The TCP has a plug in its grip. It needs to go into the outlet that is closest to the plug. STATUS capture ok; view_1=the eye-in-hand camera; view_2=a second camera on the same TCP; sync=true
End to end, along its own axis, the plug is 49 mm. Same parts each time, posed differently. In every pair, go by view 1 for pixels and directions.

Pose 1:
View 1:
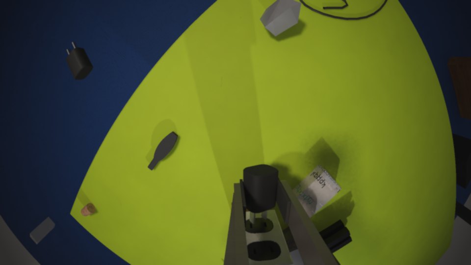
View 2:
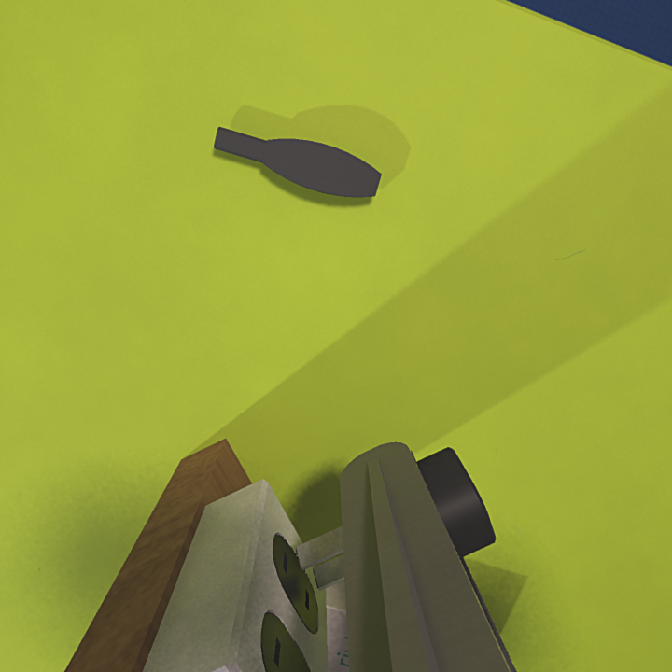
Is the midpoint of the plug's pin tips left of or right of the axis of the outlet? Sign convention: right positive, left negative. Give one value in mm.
-0.3
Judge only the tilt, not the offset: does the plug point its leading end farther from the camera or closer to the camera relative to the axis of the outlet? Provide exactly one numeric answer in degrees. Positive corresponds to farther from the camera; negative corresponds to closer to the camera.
-3
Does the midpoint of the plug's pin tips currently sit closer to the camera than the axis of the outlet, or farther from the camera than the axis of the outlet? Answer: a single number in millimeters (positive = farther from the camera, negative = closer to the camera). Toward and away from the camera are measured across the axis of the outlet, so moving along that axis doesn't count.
3.3
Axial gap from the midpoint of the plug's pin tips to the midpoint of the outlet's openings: 3.0 mm

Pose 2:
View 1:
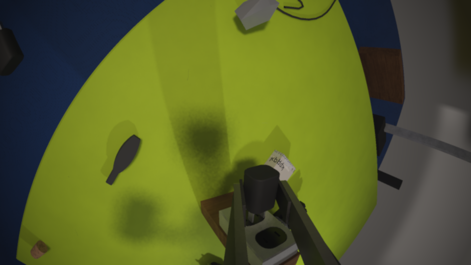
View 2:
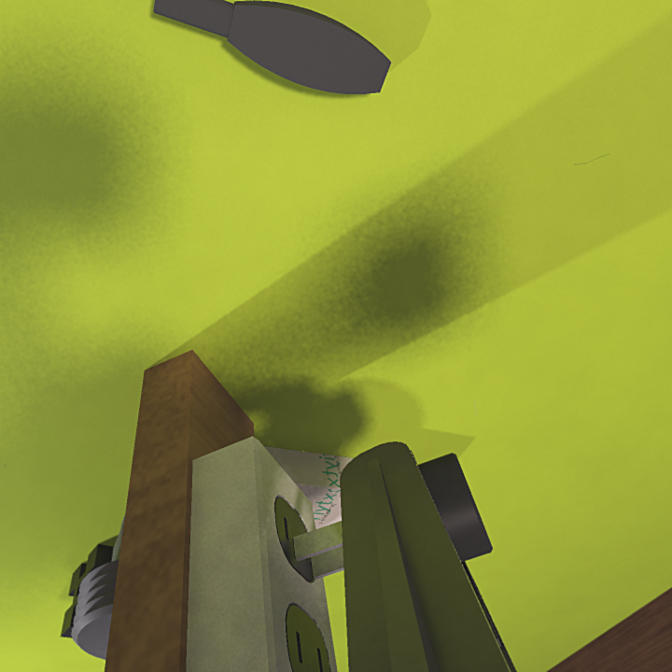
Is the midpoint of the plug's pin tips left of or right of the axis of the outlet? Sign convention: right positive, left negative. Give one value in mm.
5.4
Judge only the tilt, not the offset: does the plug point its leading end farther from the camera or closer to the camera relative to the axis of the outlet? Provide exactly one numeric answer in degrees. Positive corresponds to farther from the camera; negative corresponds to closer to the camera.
0
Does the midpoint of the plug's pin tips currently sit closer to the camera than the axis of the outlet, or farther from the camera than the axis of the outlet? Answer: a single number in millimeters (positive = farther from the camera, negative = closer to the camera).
-2.2
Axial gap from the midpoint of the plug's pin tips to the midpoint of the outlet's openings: 0.3 mm

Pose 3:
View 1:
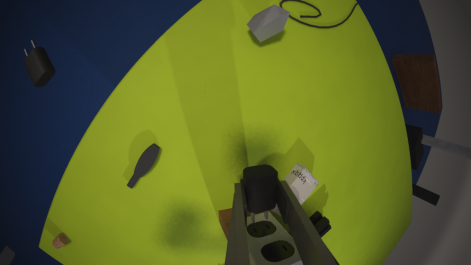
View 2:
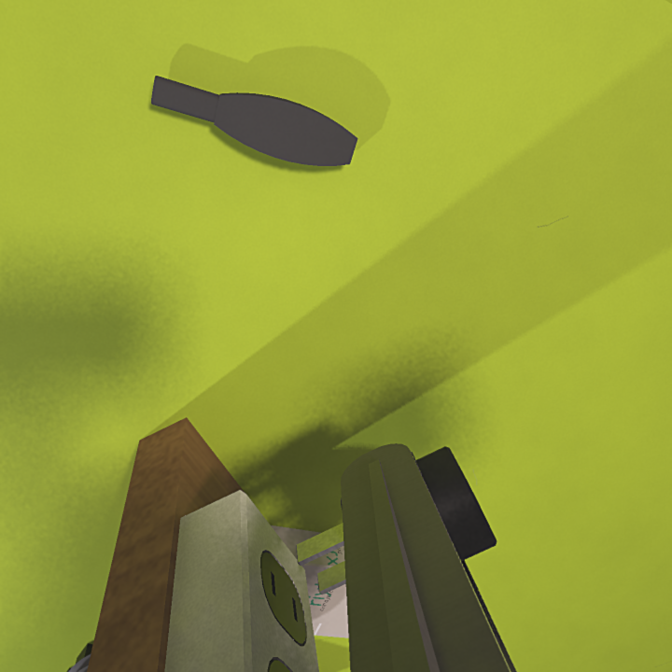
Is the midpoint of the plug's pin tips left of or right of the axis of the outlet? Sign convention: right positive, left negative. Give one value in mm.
-2.4
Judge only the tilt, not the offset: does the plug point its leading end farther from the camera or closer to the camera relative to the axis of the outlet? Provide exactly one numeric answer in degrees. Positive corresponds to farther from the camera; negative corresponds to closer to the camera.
0
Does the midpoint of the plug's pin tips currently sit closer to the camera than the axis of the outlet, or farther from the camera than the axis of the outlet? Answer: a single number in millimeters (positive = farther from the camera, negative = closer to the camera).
3.7
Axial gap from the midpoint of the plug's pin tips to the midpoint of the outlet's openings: 8.0 mm

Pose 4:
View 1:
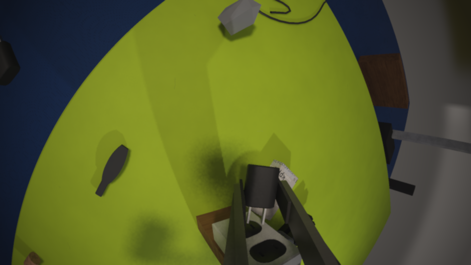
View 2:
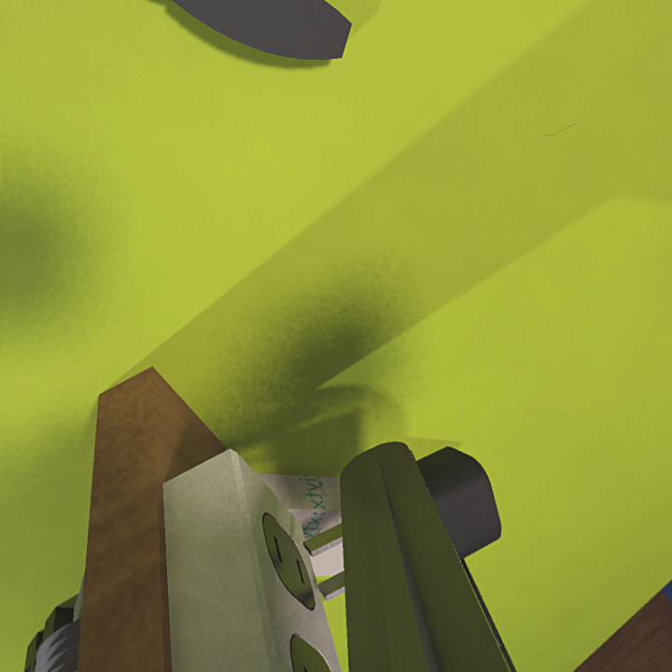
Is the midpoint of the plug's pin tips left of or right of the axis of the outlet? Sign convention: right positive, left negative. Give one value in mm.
7.5
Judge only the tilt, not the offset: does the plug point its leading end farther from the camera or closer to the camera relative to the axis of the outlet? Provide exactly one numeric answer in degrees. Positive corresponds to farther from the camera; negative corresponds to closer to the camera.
-19
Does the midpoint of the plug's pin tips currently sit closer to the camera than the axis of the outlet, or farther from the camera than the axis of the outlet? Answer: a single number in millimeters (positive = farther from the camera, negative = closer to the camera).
4.1
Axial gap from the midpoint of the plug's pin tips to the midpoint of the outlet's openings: 2.9 mm

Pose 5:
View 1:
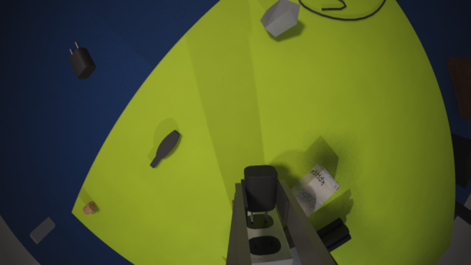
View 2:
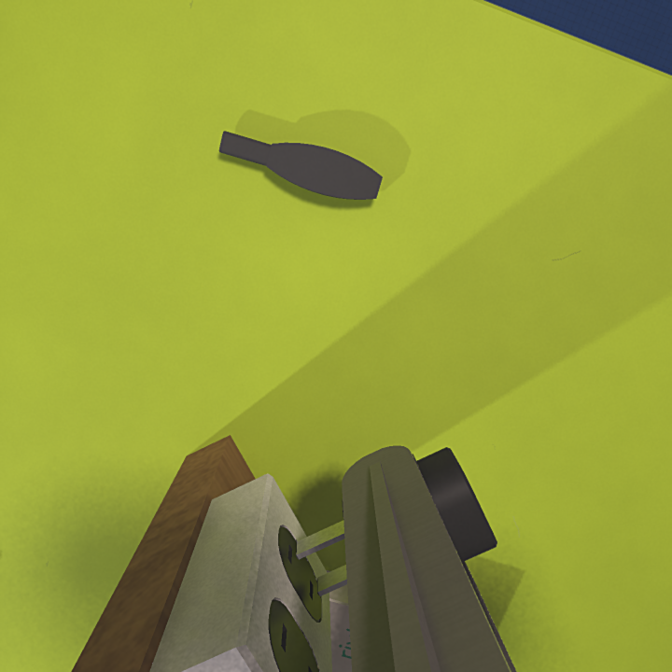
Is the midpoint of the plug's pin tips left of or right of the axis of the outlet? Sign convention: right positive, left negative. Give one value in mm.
0.0
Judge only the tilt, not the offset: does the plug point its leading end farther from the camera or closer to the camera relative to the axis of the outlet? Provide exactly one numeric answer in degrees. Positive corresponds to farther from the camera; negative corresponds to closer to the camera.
0
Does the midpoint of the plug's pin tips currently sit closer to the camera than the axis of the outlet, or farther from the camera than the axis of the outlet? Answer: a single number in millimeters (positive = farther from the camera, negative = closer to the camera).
0.0
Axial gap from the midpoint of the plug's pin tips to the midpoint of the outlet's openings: 2.0 mm

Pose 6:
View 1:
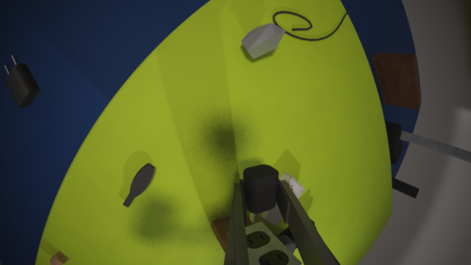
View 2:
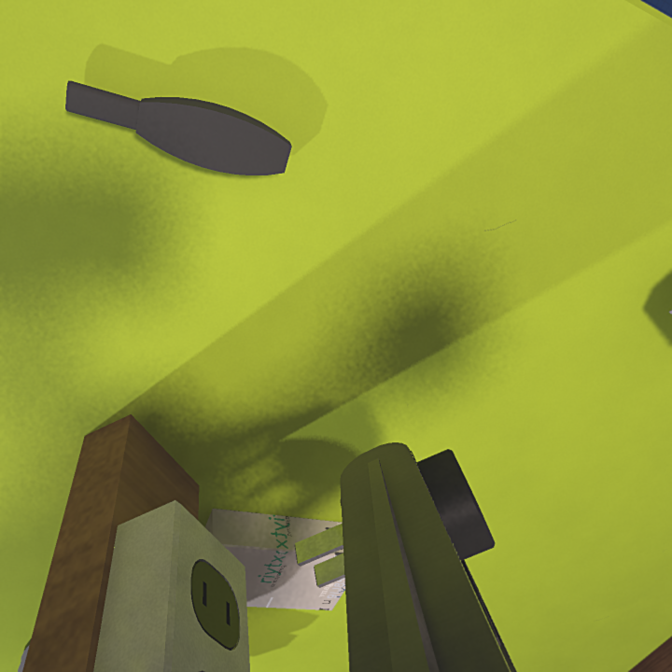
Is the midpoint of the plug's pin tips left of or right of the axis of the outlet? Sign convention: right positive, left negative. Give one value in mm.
0.0
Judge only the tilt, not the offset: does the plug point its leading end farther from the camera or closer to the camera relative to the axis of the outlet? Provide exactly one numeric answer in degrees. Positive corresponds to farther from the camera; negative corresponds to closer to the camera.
0
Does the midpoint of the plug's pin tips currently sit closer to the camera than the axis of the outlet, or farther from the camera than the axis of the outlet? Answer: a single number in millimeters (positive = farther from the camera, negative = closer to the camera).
0.0
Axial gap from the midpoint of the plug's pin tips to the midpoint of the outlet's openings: 27.9 mm
